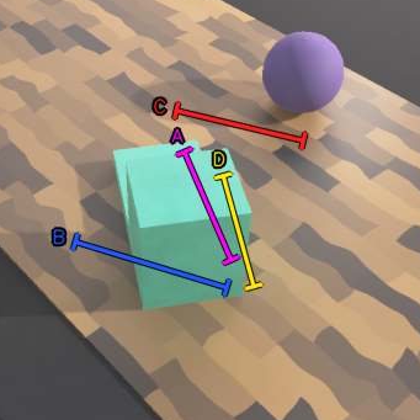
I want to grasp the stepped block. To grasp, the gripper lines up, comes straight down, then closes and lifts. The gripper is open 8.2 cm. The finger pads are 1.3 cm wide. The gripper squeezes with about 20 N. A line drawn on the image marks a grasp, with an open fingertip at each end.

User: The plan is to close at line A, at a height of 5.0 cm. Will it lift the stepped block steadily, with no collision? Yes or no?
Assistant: Yes
